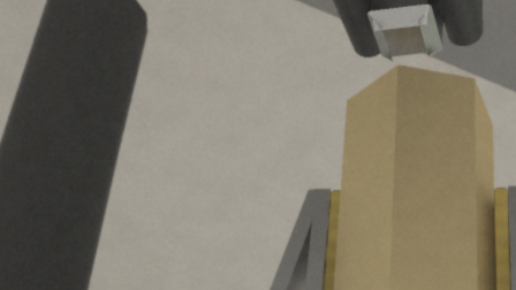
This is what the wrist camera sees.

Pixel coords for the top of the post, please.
[405, 41]
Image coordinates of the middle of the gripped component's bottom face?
[421, 111]
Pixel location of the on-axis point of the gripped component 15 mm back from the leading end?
[419, 198]
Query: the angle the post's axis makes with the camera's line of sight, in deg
45°
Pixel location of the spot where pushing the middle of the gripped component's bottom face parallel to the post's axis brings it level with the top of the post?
[423, 54]
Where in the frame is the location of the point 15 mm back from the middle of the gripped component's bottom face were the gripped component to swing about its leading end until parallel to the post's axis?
[417, 195]
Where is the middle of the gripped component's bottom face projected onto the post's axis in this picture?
[402, 99]
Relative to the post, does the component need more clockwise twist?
Yes.
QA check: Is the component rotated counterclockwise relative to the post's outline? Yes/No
Yes
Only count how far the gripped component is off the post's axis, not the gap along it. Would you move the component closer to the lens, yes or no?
Yes
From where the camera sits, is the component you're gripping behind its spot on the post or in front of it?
Behind
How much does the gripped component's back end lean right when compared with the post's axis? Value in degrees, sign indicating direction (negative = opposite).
1
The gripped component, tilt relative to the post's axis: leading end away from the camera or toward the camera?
Toward
